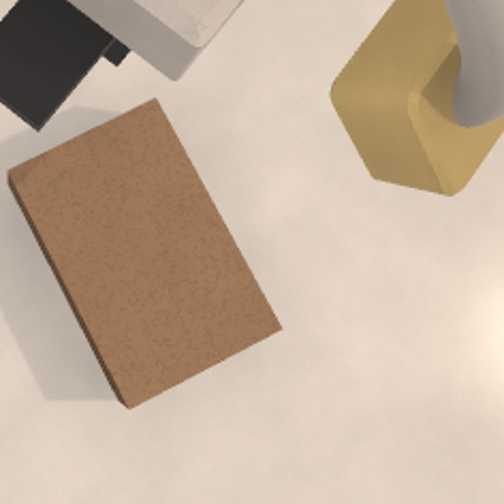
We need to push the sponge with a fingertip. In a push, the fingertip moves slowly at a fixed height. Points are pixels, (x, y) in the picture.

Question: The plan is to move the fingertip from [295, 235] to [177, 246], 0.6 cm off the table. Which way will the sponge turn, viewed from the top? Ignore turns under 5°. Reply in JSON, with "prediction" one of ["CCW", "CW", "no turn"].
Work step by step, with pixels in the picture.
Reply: In the picture, it goes mostly left.
The center of mass is at [136, 251].
The push's line passes through the center of mass.
Pushing left, through the center of mass, slides it with almost no turn.
Answer: {"prediction": "no turn"}
